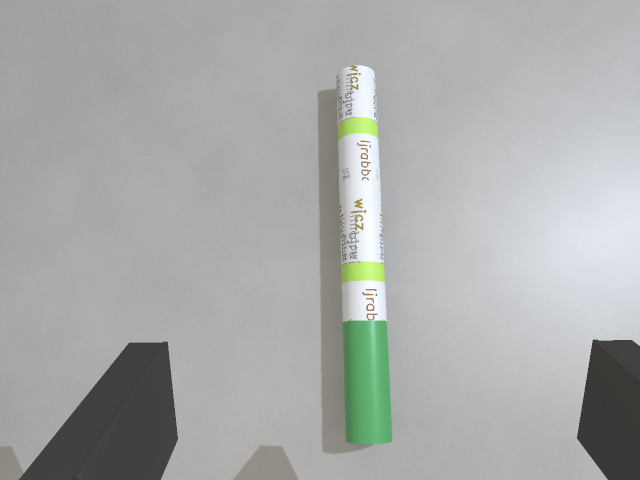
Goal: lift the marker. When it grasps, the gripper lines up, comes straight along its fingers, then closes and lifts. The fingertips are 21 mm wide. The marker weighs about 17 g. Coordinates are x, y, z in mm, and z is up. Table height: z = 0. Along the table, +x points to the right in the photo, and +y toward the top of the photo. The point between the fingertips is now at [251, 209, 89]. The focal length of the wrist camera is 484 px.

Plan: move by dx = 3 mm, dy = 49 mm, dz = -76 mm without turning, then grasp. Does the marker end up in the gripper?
Yes

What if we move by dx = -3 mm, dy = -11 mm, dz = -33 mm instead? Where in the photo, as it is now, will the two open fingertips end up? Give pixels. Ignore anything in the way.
[199, 429] and [509, 428]

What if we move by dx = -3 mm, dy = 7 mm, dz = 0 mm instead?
[158, 356] and [561, 354]

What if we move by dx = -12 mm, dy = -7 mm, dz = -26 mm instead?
[155, 414] and [482, 413]

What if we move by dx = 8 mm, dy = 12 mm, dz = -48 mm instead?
[252, 337] and [519, 336]

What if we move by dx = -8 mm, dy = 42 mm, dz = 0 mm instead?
[153, 185] and [520, 183]

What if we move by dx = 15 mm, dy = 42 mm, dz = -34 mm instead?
[274, 228] and [553, 227]
